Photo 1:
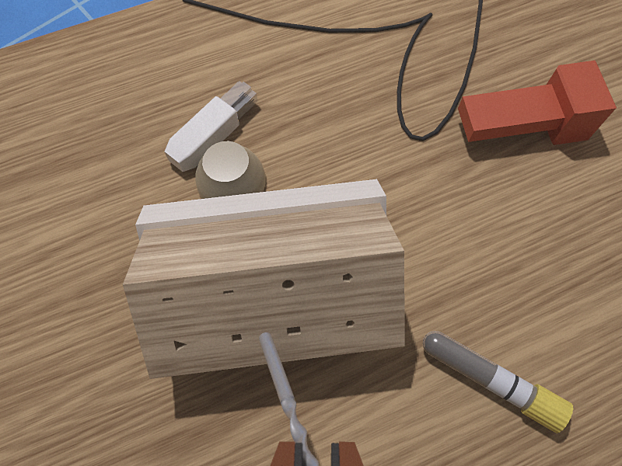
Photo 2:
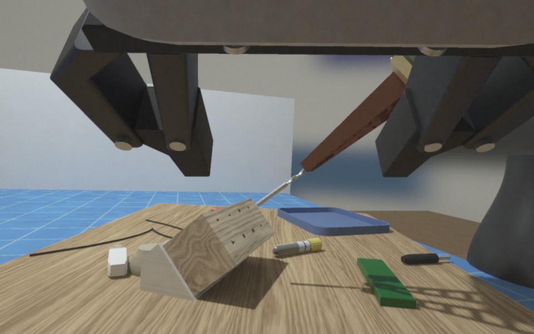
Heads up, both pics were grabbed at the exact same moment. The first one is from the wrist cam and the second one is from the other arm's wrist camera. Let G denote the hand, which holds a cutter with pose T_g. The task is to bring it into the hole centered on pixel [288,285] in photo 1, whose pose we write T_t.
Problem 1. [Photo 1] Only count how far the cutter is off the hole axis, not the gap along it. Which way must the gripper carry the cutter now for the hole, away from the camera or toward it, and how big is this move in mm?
Toward the camera, 6.3 mm.

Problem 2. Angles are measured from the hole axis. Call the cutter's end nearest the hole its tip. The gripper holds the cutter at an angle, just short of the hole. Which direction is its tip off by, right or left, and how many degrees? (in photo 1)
Left, 11 degrees

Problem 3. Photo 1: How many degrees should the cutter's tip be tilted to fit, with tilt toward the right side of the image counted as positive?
11°

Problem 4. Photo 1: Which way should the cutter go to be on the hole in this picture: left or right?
right

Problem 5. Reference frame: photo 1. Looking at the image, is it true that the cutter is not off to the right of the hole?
Yes
